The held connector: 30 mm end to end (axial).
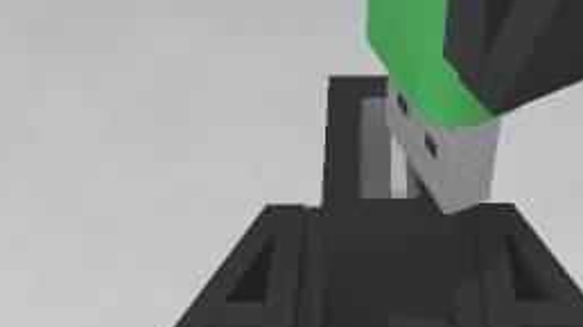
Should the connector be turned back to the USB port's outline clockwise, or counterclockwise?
clockwise
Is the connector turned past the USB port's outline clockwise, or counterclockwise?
counterclockwise
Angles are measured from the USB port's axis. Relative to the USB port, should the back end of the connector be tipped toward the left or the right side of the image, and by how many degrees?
Toward the left side, 2 degrees
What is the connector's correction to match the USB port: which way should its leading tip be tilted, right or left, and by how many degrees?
Right, 2 degrees
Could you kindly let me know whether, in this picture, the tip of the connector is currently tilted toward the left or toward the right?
The tip is tilted toward the left.
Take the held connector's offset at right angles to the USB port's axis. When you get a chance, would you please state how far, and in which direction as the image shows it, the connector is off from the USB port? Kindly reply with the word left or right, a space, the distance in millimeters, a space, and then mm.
right 4 mm
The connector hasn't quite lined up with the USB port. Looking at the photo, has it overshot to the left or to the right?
It has overshot to the right.
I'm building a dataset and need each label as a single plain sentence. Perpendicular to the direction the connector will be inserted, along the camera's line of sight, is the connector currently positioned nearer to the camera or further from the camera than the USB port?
It is positioned nearer to the camera.
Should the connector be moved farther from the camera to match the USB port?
Yes
